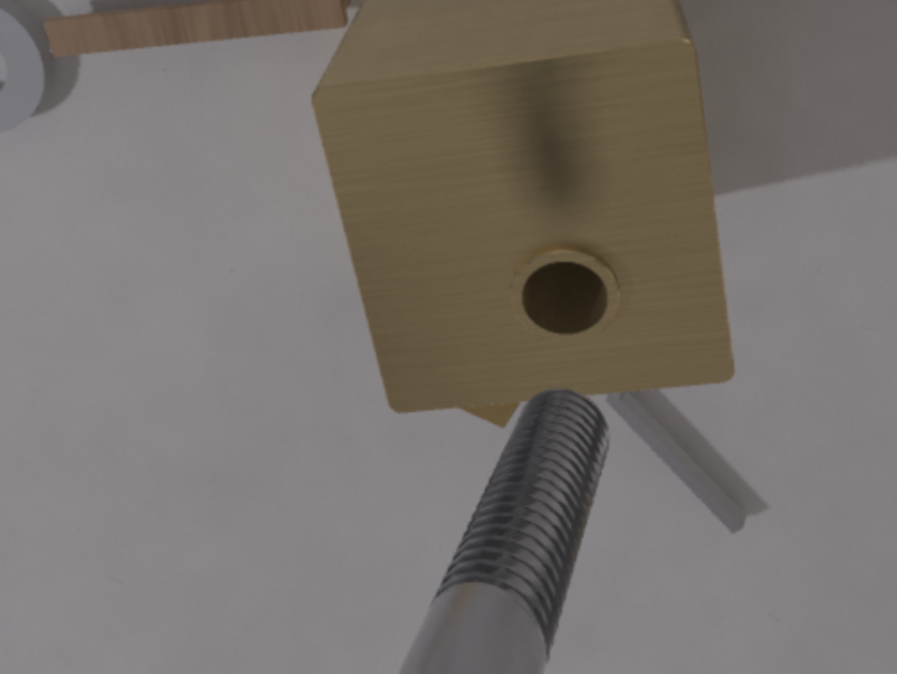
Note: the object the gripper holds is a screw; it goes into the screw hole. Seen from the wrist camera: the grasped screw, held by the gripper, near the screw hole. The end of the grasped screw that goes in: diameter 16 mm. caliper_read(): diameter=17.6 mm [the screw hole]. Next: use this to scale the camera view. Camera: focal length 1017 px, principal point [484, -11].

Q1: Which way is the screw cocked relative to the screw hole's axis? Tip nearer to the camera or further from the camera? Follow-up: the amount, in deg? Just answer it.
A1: further, 14 degrees
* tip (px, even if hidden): [564, 429]
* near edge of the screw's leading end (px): [566, 389]
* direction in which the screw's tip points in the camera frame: [0.27, -0.09, 0.96]
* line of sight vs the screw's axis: 30 degrees
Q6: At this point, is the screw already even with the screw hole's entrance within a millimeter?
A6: no
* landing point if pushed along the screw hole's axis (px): [564, 298]
